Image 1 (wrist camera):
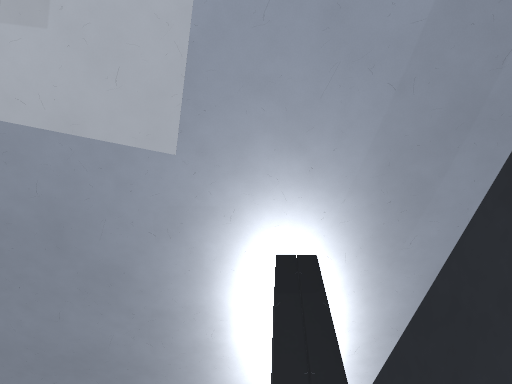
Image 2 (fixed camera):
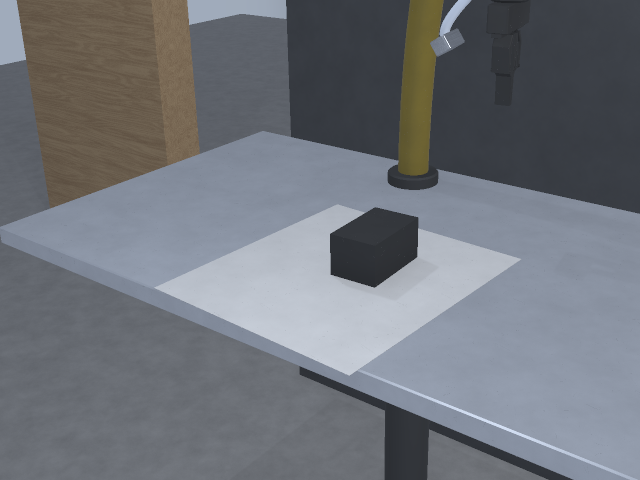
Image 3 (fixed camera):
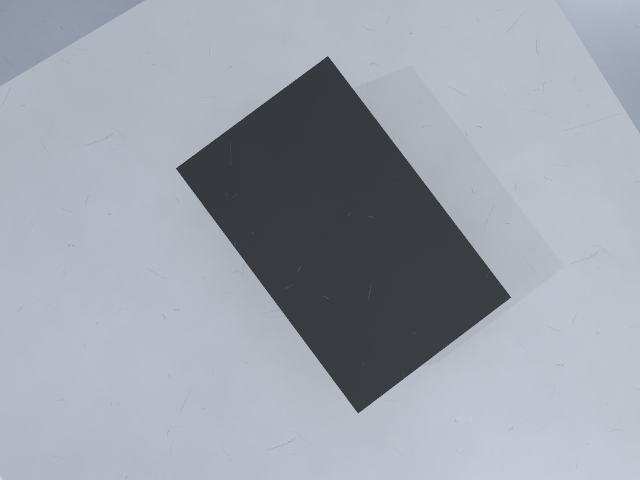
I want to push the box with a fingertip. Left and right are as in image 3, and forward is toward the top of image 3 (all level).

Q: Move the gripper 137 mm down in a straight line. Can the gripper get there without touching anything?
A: Yes
